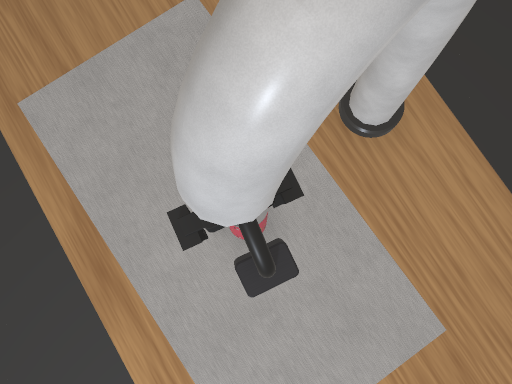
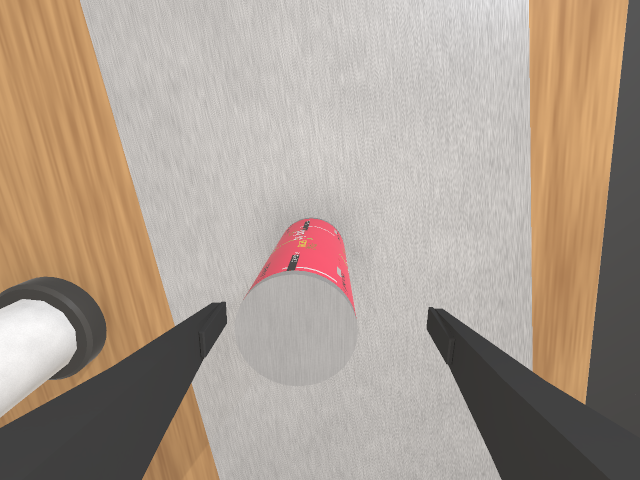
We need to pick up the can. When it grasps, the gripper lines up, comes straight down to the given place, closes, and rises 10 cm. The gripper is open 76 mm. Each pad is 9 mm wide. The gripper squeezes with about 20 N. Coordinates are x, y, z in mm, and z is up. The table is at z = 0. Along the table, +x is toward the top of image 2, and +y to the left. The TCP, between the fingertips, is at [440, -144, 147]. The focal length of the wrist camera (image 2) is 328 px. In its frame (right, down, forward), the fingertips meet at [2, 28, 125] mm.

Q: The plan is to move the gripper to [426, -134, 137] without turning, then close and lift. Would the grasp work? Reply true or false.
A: false

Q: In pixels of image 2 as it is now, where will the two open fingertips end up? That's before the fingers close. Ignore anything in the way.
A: [212, 331] and [394, 336]
